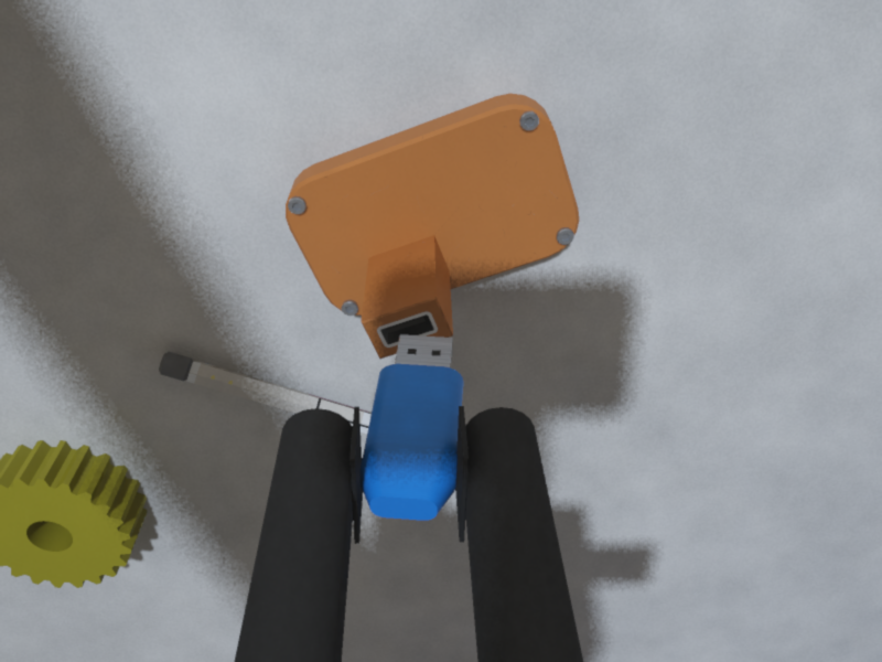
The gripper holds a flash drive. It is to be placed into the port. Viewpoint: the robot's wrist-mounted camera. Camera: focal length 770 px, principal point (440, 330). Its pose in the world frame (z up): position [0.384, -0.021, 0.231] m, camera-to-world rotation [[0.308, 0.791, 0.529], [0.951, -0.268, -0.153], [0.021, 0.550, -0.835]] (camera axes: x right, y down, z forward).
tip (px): (426, 343)
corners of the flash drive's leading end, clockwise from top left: (399, 333), (453, 337), (452, 352), (400, 349)
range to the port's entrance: 18.6 cm
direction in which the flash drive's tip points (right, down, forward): [0.08, -0.64, 0.77]
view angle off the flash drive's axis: 41 degrees
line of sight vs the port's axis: 33 degrees
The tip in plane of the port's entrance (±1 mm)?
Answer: no
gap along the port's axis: 12.0 mm
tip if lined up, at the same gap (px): (406, 358)
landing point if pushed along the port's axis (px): (426, 314)
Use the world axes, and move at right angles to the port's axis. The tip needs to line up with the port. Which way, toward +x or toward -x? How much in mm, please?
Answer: 2.6 mm +x
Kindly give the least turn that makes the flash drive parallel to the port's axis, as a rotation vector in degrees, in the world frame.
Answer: [-7, -4, 0]
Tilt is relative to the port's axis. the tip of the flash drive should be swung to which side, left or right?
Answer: left
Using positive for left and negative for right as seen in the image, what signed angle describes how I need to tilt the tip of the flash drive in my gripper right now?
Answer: 5°
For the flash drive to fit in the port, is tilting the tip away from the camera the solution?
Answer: Yes
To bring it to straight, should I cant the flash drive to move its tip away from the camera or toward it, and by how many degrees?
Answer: Tip away from the camera, 7°
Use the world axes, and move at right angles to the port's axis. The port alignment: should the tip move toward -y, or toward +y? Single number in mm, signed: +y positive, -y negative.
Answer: -5.6
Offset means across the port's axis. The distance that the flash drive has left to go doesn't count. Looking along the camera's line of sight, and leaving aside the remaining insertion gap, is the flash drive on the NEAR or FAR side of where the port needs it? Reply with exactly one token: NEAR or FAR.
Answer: NEAR
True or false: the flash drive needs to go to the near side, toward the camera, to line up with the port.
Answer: False
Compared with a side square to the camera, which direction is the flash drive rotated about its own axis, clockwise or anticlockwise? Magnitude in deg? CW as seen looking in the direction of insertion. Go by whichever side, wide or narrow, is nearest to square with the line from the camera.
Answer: 6 degrees anticlockwise
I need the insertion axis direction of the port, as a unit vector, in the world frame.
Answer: [0.00, 0.00, -1.00]
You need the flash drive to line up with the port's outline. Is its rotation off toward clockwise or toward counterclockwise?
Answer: It's off toward clockwise.
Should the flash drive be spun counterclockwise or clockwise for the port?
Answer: Counterclockwise
